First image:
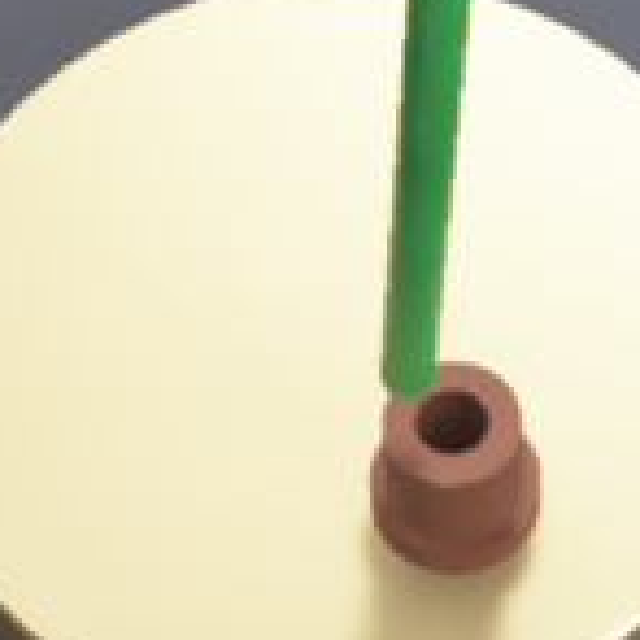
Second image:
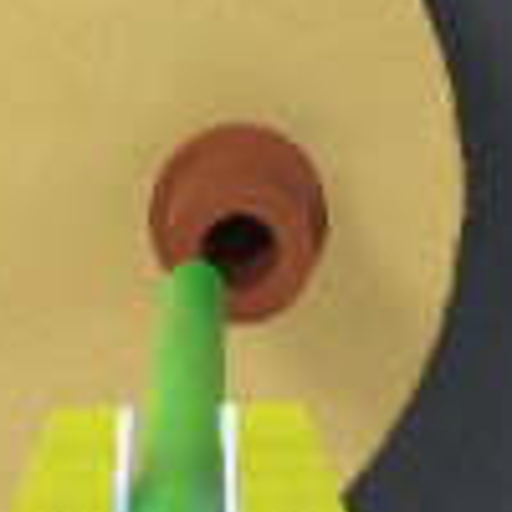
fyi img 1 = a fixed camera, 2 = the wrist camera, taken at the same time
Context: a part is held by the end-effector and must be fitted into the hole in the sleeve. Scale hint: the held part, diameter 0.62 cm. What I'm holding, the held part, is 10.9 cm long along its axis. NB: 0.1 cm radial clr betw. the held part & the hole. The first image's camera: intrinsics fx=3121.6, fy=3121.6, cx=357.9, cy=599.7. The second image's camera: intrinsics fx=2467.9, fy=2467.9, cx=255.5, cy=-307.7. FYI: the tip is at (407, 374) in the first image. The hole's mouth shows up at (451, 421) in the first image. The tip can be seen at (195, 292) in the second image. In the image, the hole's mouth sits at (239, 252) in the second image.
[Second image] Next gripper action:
Swing the part's back end 6° away from the viewer, pivoting on its tip. Move the part 4.5 mm to the right and 2.3 mm toward the viewer. Then slide it straight in.
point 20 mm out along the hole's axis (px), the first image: (446, 325)
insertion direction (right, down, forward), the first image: [0.05, 0.44, 0.90]
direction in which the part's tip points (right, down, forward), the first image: [-0.03, 0.50, 0.87]
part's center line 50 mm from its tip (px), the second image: (187, 398)
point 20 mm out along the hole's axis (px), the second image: (240, 307)
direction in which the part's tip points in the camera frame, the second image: [-0.01, 0.07, 1.00]
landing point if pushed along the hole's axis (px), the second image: (195, 274)
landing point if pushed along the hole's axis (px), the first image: (410, 405)
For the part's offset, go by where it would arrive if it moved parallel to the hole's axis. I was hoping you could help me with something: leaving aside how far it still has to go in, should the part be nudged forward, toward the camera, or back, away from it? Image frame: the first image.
forward
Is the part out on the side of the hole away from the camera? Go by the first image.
Yes
